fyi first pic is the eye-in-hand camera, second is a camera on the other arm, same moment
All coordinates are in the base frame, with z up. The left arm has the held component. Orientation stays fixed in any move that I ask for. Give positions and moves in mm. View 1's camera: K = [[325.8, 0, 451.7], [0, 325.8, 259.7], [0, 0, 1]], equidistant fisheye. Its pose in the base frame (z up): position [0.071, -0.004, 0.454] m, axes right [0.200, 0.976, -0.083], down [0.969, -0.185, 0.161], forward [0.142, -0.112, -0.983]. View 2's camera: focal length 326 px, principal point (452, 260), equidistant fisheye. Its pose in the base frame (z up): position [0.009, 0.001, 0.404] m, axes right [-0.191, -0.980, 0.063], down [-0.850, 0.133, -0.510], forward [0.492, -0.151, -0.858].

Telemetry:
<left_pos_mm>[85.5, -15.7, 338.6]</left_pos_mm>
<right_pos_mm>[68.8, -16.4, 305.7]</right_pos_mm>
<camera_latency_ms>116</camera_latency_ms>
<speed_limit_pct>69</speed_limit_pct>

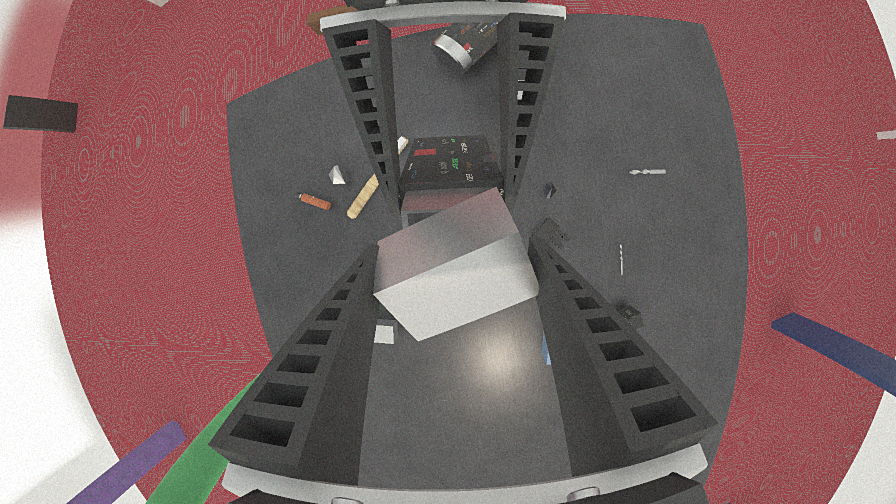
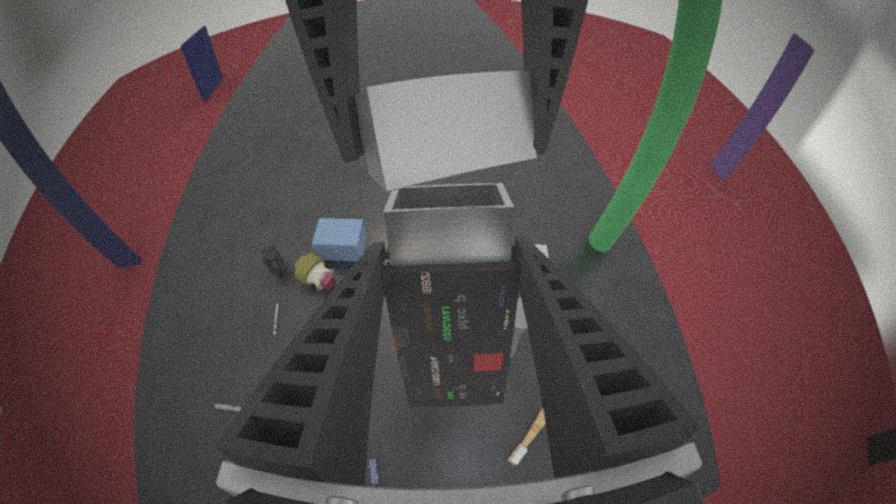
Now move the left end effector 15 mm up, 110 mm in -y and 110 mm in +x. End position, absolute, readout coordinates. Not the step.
[195.5, -125.7, 353.6]
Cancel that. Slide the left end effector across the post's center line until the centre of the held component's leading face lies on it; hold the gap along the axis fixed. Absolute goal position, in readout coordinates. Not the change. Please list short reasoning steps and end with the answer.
Now at [85.5, -15.7, 338.6]
Move by [2.4, 0.2, -1.2]
x: 85.5 + 2.4 = 87.9
y: -15.7 + 0.2 = -15.5
z: 338.6 - 1.2 = 337.4
So: [87.9, -15.5, 337.4]
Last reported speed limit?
69%
